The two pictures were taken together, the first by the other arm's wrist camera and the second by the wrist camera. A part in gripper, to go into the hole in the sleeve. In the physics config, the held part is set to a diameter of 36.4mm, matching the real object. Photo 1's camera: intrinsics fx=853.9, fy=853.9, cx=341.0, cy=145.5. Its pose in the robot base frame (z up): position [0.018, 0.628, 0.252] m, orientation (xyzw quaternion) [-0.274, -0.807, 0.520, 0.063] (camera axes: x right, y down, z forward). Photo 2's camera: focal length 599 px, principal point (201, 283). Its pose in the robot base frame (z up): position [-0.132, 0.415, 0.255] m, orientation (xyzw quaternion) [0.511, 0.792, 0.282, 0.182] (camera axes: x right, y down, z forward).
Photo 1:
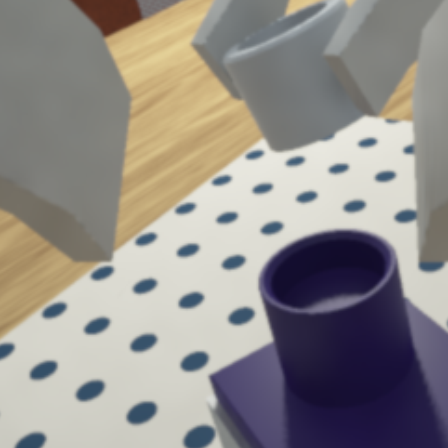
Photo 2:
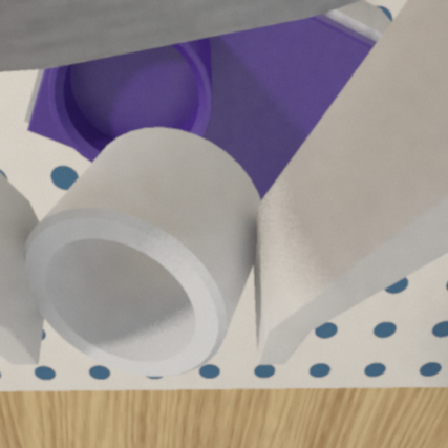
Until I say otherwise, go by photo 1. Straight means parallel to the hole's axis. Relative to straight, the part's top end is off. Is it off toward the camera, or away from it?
away

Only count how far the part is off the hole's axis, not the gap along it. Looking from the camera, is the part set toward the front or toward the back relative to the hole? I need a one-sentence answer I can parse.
It is set toward the front.

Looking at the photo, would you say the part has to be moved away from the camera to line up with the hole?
Yes

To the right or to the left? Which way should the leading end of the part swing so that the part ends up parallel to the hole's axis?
left

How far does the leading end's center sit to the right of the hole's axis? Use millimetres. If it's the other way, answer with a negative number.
+10.1

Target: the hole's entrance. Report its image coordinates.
(326, 267)

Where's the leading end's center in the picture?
(328, 117)

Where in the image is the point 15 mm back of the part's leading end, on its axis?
(303, 68)

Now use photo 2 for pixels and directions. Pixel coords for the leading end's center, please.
(174, 213)

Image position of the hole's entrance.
(130, 103)

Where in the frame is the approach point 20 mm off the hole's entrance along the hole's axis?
(123, 136)

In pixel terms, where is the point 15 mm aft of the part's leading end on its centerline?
(147, 258)

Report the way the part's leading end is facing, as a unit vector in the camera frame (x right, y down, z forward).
[0.30, -0.63, 0.71]

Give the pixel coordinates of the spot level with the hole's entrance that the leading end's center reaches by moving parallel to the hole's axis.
(181, 103)

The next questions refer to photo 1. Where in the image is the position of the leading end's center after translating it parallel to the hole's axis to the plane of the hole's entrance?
(362, 277)

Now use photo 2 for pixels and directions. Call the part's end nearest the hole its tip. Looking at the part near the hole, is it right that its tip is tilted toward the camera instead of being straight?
Yes

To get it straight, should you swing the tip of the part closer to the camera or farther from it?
farther
